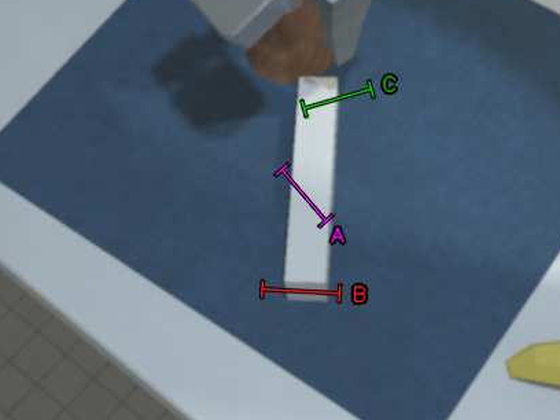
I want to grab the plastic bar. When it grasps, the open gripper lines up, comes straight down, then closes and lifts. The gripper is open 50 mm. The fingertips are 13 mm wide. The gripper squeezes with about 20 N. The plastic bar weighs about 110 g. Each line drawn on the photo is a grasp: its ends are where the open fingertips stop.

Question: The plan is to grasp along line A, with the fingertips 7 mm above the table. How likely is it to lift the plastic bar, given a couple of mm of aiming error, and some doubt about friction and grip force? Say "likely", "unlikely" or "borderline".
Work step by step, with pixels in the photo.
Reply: Open fingertips: (281, 169) and (325, 220)
Way in: a finger hits the plastic bar at (321, 214).
Answer: unlikely
